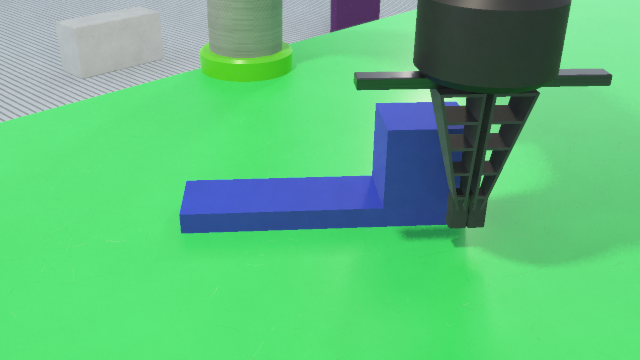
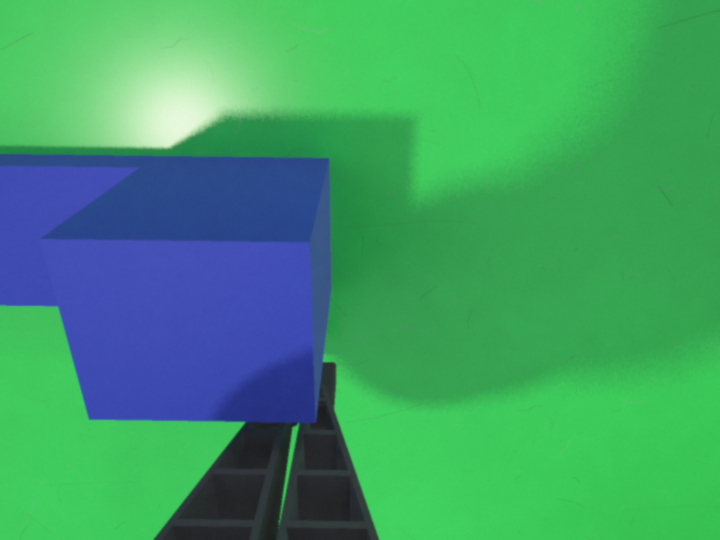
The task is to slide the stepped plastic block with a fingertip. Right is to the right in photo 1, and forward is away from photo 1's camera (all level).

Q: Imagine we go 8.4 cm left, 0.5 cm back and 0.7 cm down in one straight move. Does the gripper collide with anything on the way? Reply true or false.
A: false
